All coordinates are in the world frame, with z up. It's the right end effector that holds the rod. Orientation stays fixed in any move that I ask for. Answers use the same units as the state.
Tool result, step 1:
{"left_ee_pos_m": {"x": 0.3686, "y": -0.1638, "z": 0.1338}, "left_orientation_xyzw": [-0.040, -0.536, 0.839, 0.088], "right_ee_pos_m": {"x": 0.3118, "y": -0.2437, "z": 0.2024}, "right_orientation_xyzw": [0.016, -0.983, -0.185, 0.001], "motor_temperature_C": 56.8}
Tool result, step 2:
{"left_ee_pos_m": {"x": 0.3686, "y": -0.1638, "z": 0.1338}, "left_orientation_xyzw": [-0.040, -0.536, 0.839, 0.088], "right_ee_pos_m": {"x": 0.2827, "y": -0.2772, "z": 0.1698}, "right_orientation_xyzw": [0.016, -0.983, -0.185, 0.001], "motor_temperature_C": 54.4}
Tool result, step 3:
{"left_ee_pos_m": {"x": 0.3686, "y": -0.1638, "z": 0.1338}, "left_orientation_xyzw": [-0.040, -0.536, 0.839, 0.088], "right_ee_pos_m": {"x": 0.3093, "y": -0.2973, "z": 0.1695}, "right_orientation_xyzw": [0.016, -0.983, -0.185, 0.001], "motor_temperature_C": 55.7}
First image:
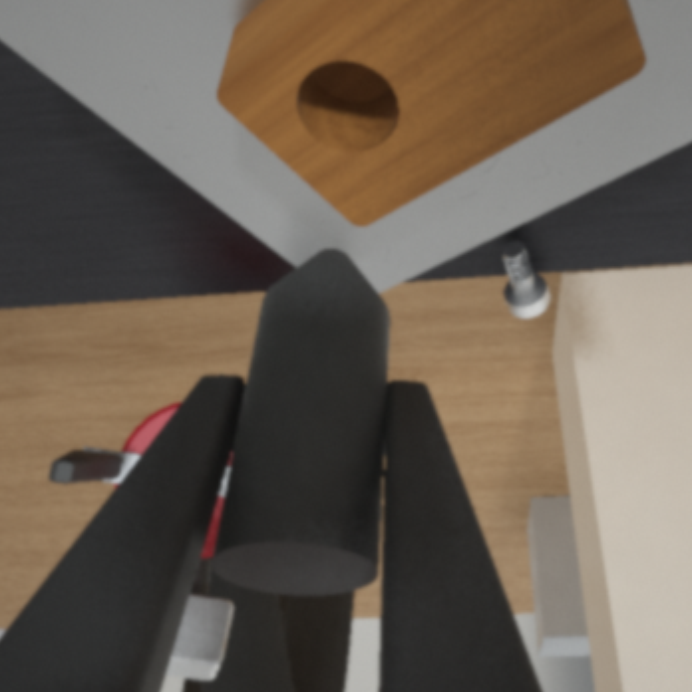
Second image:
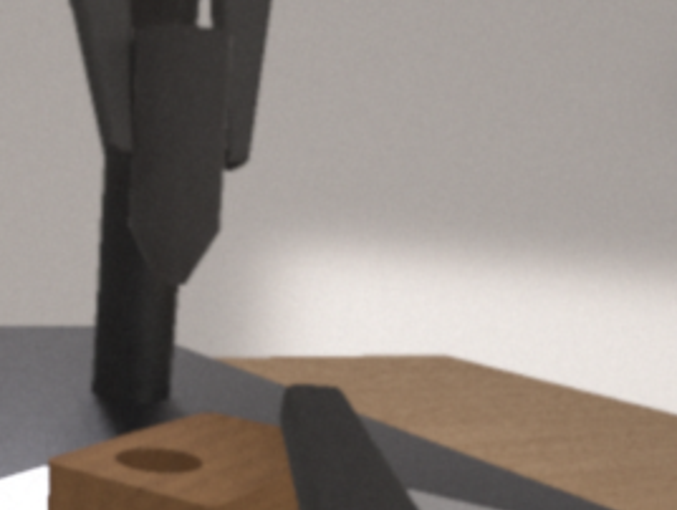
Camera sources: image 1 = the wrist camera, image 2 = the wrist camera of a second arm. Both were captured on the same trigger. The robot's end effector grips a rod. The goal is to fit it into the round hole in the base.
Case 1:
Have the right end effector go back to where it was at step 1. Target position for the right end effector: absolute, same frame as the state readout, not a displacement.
{"x": 0.3118, "y": -0.2437, "z": 0.2024}
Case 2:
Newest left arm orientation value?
[-0.040, -0.536, 0.839, 0.088]
